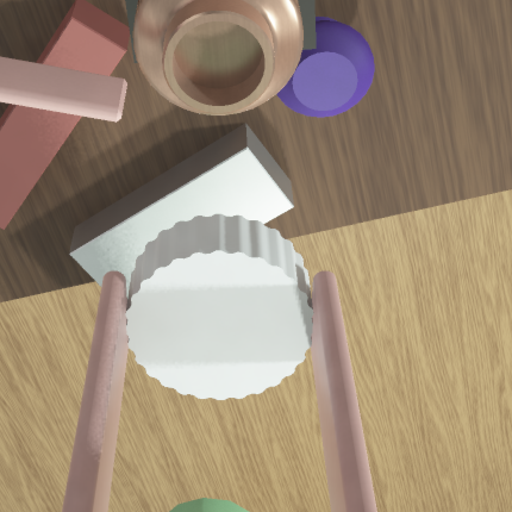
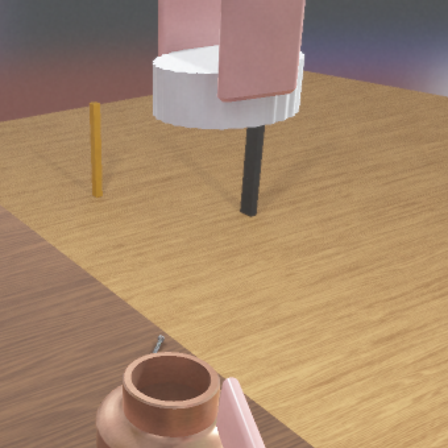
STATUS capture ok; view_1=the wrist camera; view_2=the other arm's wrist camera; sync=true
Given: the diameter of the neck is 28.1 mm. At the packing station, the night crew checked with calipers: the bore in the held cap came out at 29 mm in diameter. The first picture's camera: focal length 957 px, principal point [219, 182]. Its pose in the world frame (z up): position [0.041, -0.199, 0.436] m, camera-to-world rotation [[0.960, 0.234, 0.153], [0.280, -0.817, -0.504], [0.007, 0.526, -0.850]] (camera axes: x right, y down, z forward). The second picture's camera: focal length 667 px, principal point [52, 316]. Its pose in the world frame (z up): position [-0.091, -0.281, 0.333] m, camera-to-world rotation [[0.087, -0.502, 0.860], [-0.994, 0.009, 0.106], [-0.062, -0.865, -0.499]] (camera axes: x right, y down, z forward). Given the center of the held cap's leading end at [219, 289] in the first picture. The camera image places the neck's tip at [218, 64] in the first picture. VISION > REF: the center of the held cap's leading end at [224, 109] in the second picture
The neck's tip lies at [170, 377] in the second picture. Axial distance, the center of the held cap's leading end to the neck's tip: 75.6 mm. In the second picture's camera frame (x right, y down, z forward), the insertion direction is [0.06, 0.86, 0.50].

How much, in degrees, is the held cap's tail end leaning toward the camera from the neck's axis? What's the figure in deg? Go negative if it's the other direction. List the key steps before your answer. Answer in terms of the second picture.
Leading end at [224, 109]
10 mm back along its center line: [226, 65]
If it were straight, that would be at [227, 65]
The difference has a component of 0.1 px toward the camera
At about 0.8 px/mm, that's 0.1 / 0.8 = 0.1 mm
Its tail end leans asin(0.1 / 10) = 1° that way, so its leading end points away from the camera
Answer: 1

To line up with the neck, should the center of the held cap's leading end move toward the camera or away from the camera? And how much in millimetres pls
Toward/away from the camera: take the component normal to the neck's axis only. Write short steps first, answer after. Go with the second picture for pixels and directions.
The second picture: leading end at [224, 109], neck at [170, 377]
The first picture: leading end at [219, 289], neck at [218, 64]
Let g be the gap along the axis, d the offset away from the second picture's camera, and s the offset to the right in the second picture
s ≈ 10.3 mm
In the second picture it looks 63.8 mm out along the axis: 0.82 g + 0.58 d - 0.02 s = 63.8
In the first picture it looks -0.4 mm across the axis (right is positive): 0.92 d - 0.4 s = -0.4
Solving: g = 75.2 mm, d = 4.0 mm
Answer: toward, 4.0 mm
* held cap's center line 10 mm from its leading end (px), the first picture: [219, 323]
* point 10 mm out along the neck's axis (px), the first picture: [218, 82]
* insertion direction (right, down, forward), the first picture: [-0.01, -0.53, 0.85]
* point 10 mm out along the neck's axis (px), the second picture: [171, 348]
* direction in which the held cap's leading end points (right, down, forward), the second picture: [0.08, 0.86, 0.51]
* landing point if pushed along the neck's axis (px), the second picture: [207, 371]
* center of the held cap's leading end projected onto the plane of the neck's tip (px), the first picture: [217, 104]

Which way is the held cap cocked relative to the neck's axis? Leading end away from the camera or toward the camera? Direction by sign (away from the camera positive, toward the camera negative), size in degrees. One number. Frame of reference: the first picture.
1
